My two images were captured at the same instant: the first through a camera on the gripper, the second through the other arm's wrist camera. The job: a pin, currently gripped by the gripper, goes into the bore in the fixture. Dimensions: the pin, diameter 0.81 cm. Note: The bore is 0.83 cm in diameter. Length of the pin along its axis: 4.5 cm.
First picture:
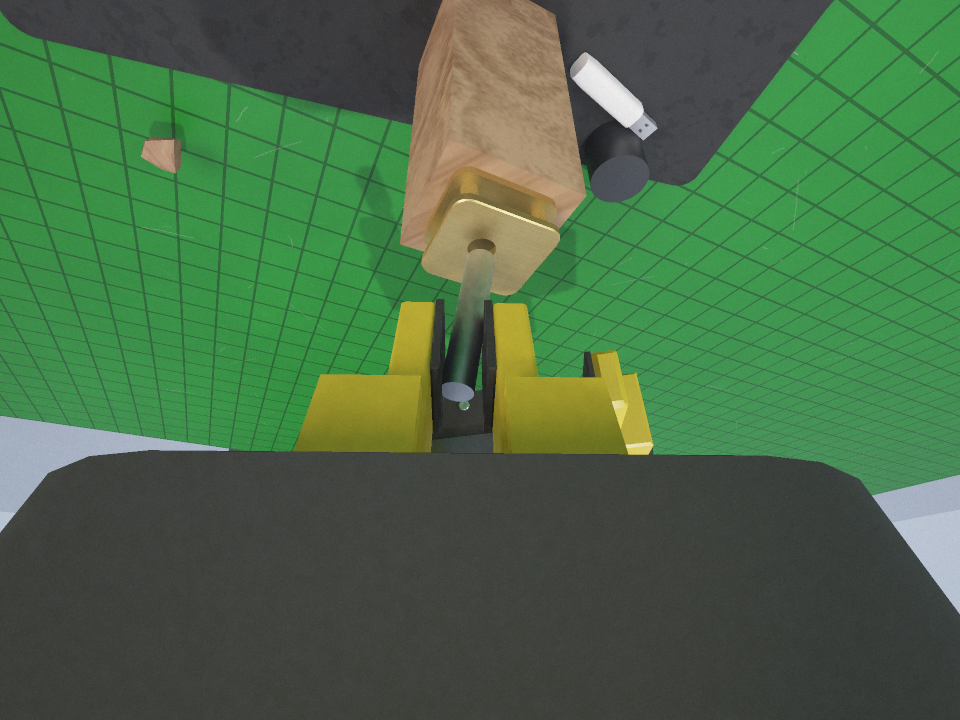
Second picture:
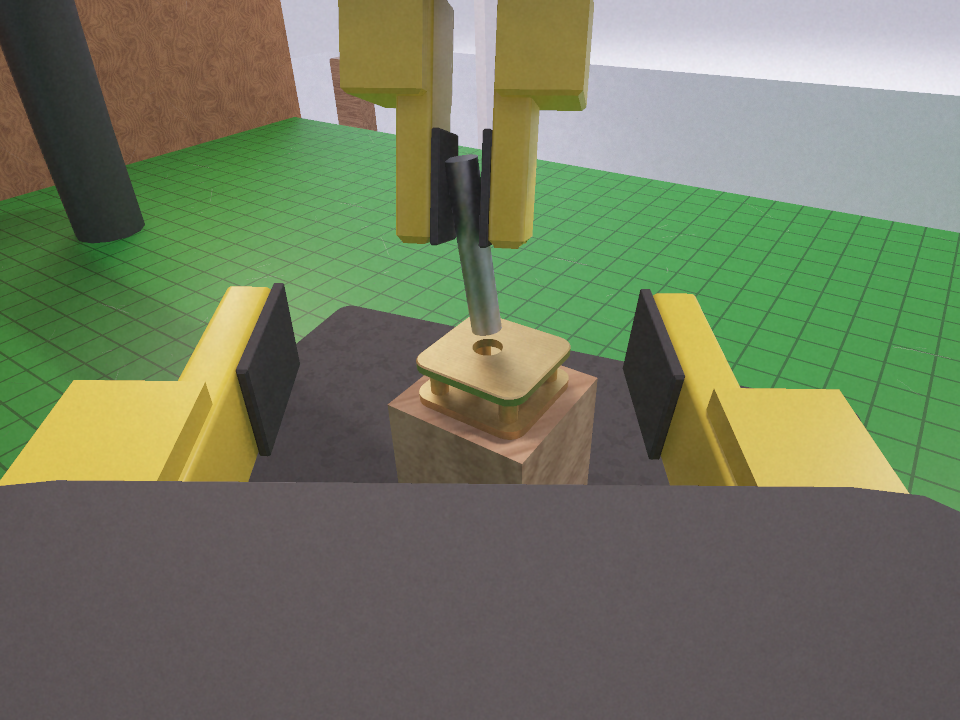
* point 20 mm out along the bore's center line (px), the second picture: (486, 280)
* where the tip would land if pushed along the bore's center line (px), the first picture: (480, 246)

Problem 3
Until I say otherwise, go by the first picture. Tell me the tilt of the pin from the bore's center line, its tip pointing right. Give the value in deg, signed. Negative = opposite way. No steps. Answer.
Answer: +8

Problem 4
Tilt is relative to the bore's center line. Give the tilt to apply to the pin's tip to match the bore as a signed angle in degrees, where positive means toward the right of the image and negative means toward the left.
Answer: -8°

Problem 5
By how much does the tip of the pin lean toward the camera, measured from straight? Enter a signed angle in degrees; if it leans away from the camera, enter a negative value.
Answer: -6°
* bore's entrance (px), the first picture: (481, 249)
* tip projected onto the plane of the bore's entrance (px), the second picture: (487, 345)
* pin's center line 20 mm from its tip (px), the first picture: (471, 312)
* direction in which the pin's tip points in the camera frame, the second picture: [0.14, 0.87, 0.46]

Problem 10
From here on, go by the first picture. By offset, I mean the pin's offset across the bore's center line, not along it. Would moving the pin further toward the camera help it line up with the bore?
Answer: No
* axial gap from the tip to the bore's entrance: 5.1 mm
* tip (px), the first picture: (481, 260)
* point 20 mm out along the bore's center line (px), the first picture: (482, 304)
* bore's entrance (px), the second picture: (487, 347)
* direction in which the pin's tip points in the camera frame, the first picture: [0.13, -0.80, 0.59]
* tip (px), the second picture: (486, 329)
